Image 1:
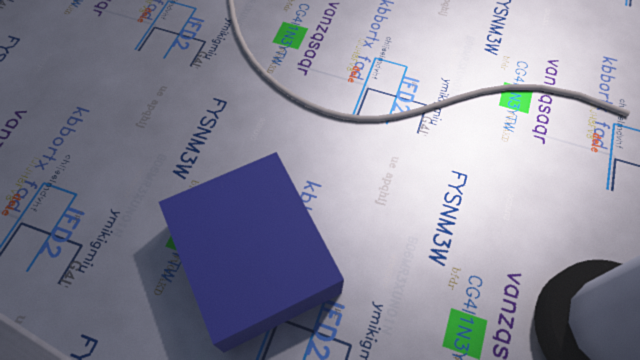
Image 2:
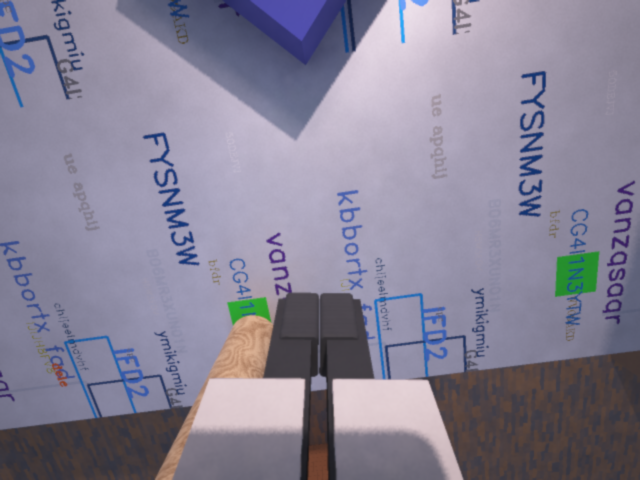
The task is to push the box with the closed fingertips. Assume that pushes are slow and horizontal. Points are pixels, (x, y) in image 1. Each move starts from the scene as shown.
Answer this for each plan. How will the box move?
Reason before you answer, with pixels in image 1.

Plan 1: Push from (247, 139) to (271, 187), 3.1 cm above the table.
Center of mass: (251, 248)
Looking along the push, its line passes 3.0 cm left of the center of mass.
Pushing on the left turns it clockwise.
Answer: It slides, and turns clockwise by about 15° (seen from above).

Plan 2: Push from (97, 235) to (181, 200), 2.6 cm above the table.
Center of mass: (251, 248)
Looking along the push, its line passes 5.2 cm left of the center of mass.
Pushing on the left turns it clockwise.
Answer: It slides, and turns clockwise by about 15° (seen from above).
